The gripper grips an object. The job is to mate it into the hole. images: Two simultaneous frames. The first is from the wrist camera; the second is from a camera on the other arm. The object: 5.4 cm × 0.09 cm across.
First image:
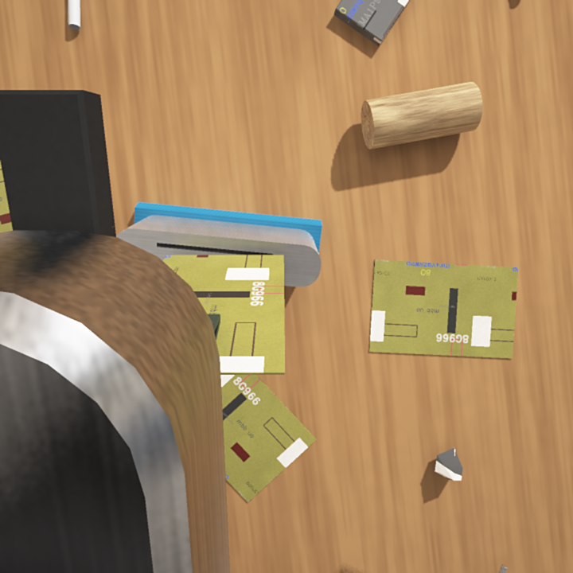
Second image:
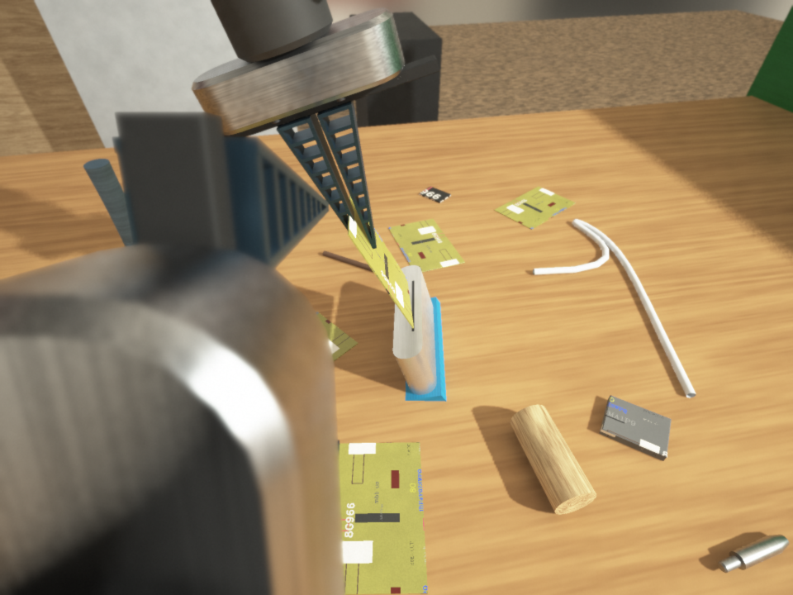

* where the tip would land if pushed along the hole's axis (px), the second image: [412, 309]
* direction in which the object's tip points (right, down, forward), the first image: [-0.01, -0.46, 0.89]
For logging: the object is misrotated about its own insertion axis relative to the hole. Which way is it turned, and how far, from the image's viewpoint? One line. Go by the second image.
counterclockwise 6 degrees
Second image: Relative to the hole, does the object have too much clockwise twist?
No.
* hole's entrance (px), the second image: [413, 304]
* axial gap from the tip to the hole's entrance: 7.6 mm
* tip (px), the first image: [225, 255]
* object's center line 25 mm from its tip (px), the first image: [218, 280]
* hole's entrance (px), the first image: [215, 250]
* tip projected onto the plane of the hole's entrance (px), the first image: [226, 252]
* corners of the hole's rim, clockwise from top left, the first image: [157, 242], [272, 253], [271, 257], [157, 247]
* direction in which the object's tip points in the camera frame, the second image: [0.45, 0.66, 0.60]
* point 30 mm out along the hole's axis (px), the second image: [402, 274]
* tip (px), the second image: [410, 302]
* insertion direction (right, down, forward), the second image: [0.28, 0.71, 0.64]
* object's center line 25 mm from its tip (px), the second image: [394, 279]
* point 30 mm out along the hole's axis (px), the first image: [205, 266]
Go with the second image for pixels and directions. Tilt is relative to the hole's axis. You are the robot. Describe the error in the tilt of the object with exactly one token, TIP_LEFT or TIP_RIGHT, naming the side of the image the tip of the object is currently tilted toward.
TIP_RIGHT
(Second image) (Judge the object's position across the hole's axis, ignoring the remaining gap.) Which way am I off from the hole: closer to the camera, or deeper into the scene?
Closer to the camera.
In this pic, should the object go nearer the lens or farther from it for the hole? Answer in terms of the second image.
Farther
